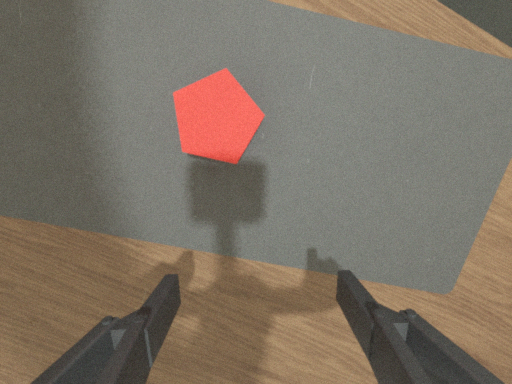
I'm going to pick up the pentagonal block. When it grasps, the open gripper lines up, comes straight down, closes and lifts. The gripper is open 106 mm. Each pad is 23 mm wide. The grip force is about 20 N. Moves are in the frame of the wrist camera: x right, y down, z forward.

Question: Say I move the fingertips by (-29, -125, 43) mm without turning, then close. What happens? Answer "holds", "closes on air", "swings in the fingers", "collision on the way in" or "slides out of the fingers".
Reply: holds

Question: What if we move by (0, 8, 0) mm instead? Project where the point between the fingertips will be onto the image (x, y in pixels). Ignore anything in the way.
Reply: (258, 299)

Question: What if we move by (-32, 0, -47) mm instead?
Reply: (191, 328)
